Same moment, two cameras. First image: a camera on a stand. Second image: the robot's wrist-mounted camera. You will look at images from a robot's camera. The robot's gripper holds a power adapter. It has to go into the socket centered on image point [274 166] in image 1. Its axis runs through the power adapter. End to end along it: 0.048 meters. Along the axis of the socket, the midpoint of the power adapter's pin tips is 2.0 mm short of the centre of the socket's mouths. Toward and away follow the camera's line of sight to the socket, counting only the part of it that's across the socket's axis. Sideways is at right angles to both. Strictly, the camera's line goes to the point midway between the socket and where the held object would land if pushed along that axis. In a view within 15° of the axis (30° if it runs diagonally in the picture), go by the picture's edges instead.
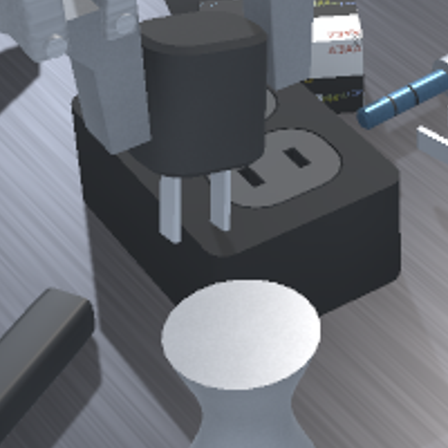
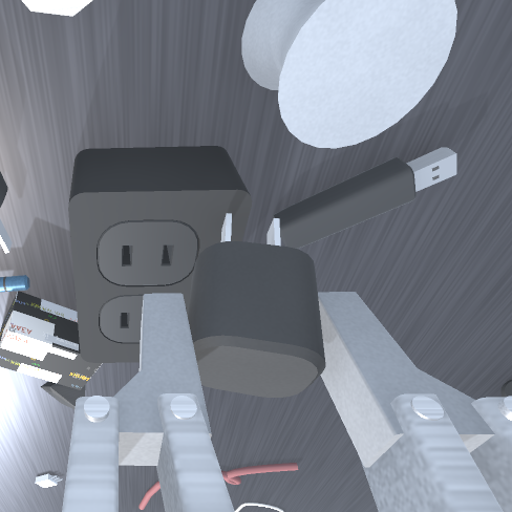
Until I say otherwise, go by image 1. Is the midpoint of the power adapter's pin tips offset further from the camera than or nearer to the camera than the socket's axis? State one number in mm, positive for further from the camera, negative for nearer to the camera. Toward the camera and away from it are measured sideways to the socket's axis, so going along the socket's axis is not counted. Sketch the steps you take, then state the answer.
Image 1: leading end at [195, 232], socket at [274, 166]
Image 2: leading end at [249, 223], socket at [147, 255]
Let g be the gap along the axis, d the offset away from image 1's camera, and s the offset to the right in image 1
s ≈ -19.0 mm
In image 1 it looks -13.7 mm out along the axis: 0.79 g + 0.61 d + 0.02 s = -13.7
In image 2 it looks 29.9 mm across the axis (right is positive): -0.61 d - 0.79 s = 29.9
Solving: g = 2.0 mm, d = -24.4 mm
Answer: -24.4
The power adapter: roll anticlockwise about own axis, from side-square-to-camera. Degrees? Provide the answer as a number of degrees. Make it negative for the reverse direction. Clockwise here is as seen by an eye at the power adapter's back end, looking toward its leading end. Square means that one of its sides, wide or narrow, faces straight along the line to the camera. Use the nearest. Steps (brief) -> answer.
Across its leading end, its midline runs from [166, 239] to [222, 226]
Square to the camera, that would run from [163, 232] to [226, 232]
So it's rolled about 30° anticlockwise
Answer: 30
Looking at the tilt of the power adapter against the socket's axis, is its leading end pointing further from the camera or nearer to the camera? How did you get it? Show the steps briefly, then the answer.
Leading end at [195, 232]
30 mm back along its center line: [197, 107]
If it were straight, that would be at [186, 125]
The difference has a component of 21.8 px further from the camera
At about 2.72 px/mm, that's 21.8 / 2.72 = 8.0 mm
Its back end leans asin(8.0 / 30) = 15° that way, so its leading end points nearer to the camera
Answer: nearer
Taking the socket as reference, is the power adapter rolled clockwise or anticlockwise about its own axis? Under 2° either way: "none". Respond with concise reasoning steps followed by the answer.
Across its leading end, its midline runs from [166, 239] to [222, 226]
Matched to the socket, that would run from [166, 239] to [222, 226]
So it's rolled about 0°
Answer: none
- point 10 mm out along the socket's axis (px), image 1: [272, 133]
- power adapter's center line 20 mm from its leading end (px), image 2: [249, 276]
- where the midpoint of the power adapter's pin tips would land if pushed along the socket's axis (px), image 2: [247, 219]
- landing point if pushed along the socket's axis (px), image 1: [195, 239]
